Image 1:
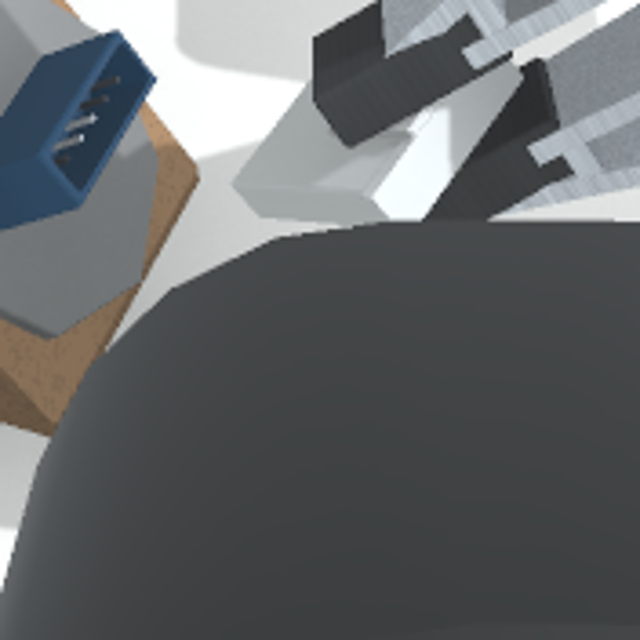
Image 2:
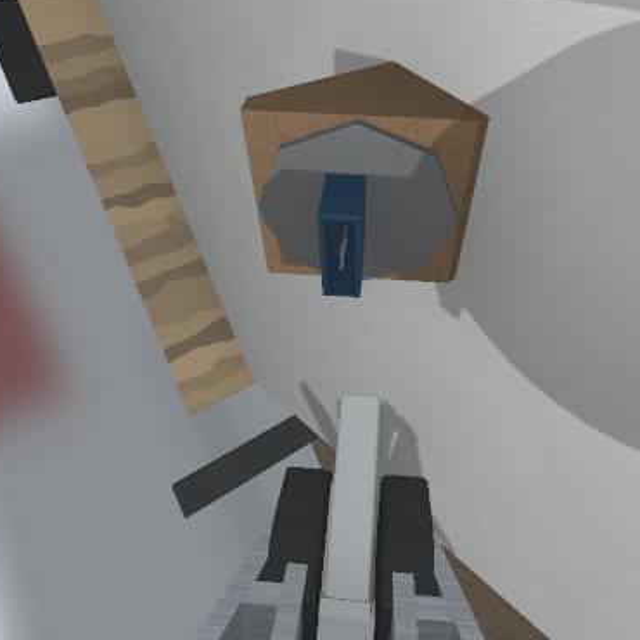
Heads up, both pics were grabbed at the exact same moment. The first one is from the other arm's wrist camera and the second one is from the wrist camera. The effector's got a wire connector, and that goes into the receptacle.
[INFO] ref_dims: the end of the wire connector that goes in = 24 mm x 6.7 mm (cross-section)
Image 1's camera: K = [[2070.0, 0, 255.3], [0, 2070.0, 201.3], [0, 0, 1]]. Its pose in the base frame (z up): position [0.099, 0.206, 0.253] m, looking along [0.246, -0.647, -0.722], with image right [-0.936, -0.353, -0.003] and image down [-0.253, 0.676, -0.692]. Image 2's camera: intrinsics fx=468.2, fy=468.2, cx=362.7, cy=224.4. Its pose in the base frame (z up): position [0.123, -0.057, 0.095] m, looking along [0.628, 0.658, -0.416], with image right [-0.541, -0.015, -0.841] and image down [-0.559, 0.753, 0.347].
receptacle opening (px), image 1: (101, 115)
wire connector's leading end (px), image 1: (298, 131)
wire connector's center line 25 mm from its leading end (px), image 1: (423, 135)
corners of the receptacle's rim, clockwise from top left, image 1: (121, 40), (151, 77), (80, 194), (48, 155)
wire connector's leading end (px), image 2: (365, 403)
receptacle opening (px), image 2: (340, 260)
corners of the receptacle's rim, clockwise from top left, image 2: (323, 220), (355, 221), (355, 295), (327, 293)
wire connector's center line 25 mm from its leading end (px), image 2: (354, 561)
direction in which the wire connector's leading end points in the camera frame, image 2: [0.07, -0.88, 0.46]
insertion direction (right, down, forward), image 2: [0.06, -0.66, 0.75]
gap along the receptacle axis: 32.2 mm
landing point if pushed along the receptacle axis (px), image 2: (373, 279)
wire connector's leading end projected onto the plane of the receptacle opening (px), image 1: (118, 185)
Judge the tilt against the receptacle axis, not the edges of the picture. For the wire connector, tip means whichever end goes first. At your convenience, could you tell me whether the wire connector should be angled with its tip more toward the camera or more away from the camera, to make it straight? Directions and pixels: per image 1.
Toward
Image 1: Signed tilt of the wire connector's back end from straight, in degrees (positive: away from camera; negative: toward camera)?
-18.6°
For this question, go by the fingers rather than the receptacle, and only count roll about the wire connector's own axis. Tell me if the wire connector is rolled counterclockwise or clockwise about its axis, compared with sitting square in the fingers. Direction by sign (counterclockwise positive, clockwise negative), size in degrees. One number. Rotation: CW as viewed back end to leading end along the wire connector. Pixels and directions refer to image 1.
+4.5
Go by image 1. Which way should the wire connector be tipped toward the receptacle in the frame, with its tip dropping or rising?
dropping
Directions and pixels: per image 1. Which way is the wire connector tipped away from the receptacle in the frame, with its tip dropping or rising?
rising
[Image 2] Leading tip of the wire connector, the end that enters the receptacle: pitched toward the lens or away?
Toward the lens
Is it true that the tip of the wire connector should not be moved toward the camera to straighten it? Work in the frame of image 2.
Yes
